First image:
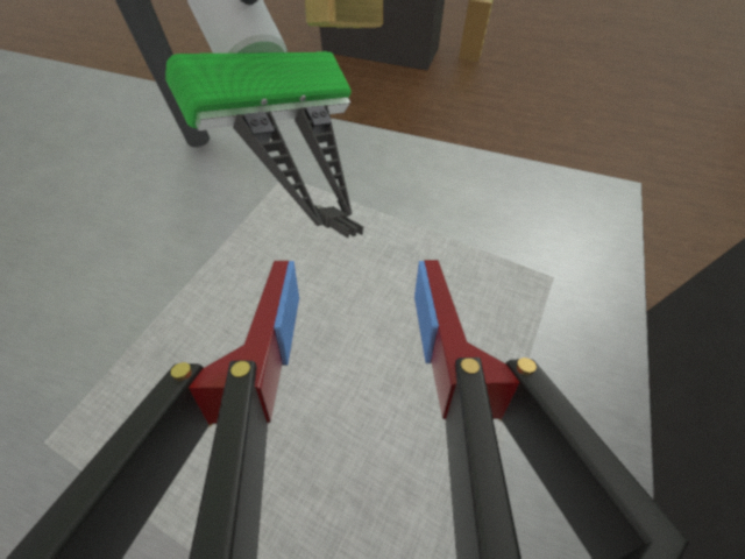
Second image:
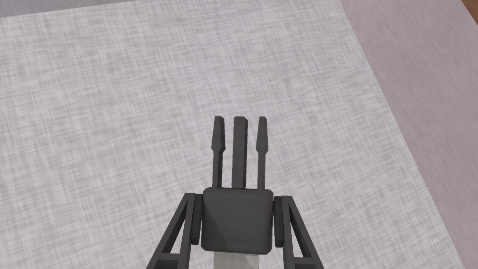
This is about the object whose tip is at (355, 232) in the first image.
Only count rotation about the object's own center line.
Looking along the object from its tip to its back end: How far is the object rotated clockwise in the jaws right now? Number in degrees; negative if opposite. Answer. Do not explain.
9

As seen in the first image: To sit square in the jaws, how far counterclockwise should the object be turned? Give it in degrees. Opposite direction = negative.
9

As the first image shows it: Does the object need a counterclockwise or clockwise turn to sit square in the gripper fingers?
counterclockwise

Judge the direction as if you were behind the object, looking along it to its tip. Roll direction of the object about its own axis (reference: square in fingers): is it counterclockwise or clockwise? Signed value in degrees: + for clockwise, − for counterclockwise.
-9
